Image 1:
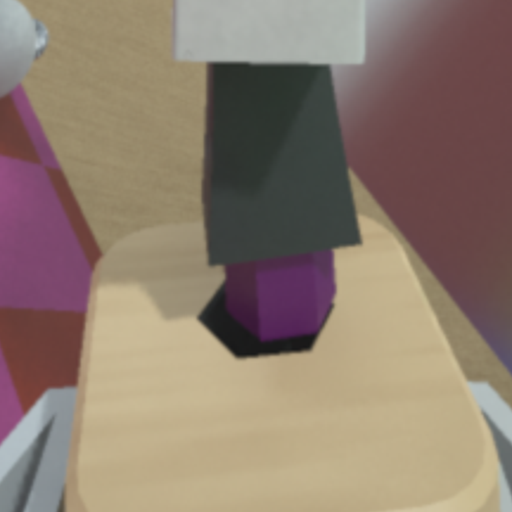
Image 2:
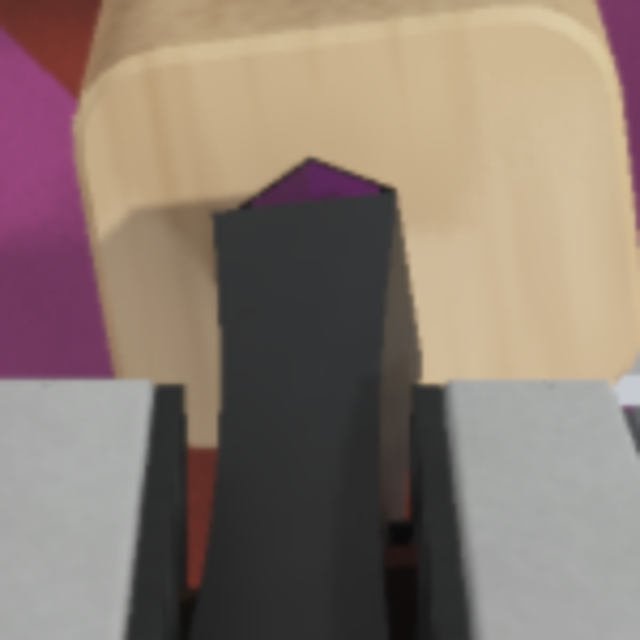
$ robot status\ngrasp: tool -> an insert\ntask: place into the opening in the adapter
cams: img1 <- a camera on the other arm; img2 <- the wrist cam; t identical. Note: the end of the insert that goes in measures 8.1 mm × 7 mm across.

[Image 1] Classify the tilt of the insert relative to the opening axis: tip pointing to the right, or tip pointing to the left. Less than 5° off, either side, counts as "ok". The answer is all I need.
ok

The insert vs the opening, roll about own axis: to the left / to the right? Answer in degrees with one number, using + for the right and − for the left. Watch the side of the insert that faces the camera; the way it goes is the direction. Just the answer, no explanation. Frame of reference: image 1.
0
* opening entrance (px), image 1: (266, 311)
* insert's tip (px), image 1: (282, 306)
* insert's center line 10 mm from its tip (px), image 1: (272, 159)
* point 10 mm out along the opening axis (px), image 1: (263, 165)
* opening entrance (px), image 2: (322, 238)
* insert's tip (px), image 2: (321, 222)
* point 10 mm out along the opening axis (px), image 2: (322, 347)
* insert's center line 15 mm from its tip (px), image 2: (314, 405)
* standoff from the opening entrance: 0.0003 m
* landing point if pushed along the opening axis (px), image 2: (321, 219)
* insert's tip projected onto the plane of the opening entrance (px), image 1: (282, 310)

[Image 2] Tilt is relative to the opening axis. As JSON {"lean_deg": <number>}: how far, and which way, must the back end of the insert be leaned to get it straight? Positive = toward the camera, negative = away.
{"lean_deg": 3}

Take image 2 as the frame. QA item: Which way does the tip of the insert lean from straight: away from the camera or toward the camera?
The tip leans 3° toward the camera.
